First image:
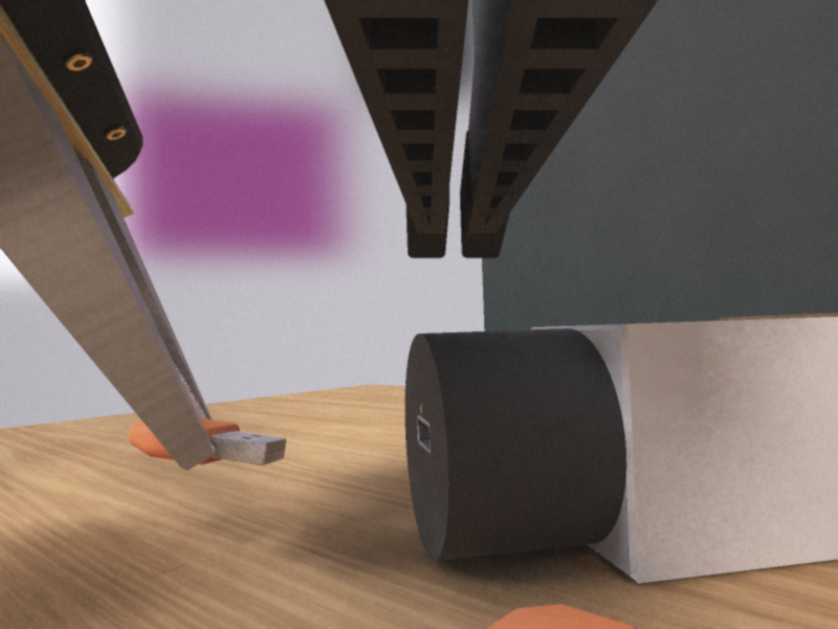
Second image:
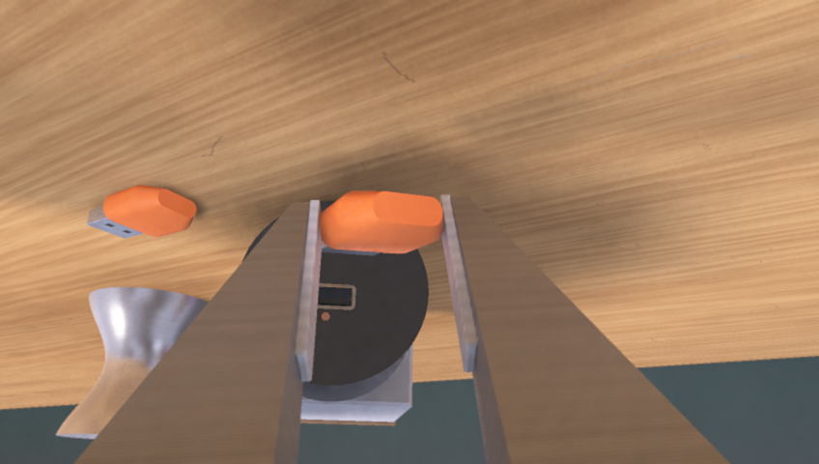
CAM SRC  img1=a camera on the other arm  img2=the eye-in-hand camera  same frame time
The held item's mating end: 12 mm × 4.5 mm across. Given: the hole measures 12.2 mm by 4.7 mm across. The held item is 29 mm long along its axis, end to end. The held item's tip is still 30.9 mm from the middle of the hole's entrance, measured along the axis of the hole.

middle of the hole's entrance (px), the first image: x=423, y=433
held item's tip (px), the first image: x=275, y=451
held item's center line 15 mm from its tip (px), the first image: x=208, y=441
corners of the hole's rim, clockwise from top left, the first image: x=418, y=418, x=429, y=426, x=430, y=449, x=418, y=439
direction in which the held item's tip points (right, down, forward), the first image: [0.98, 0.11, -0.14]
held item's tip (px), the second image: x=346, y=242
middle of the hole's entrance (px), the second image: x=327, y=296
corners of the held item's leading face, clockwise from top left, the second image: x=317, y=229, x=374, y=234, x=374, y=256, x=316, y=251
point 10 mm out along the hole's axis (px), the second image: x=326, y=284
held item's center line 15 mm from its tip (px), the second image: x=374, y=227
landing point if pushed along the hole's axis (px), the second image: x=343, y=287
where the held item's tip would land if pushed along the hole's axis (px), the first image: x=420, y=441

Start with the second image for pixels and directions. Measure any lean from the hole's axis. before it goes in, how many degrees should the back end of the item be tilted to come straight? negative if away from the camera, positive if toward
-10°

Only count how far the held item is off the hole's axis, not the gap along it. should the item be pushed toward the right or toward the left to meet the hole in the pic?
toward the left

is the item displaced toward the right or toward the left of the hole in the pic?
toward the right

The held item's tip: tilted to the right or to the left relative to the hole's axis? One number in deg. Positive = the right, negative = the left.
-18

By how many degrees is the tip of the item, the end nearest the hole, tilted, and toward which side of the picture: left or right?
18° to the left

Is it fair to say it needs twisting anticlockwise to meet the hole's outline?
No

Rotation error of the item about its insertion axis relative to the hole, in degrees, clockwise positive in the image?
-4

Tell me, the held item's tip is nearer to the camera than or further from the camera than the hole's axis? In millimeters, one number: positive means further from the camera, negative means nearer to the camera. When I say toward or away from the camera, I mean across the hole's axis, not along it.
+2.2
